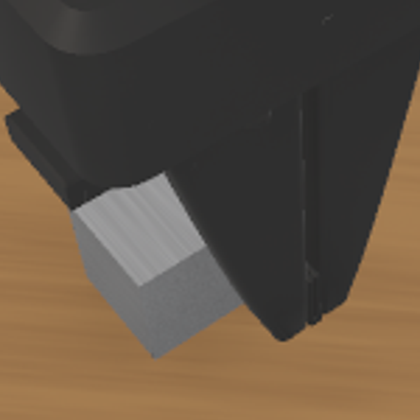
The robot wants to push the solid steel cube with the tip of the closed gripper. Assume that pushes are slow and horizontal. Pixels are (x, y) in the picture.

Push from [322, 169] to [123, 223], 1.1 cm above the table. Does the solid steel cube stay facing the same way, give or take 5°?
No.
